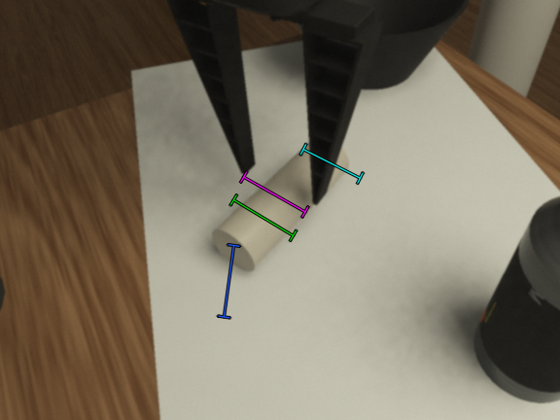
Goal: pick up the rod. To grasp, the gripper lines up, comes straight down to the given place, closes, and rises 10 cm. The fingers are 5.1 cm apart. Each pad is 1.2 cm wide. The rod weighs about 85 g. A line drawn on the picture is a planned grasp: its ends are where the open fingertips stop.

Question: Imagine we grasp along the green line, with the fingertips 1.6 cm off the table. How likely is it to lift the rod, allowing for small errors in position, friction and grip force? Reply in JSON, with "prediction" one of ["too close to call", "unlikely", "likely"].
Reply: {"prediction": "likely"}
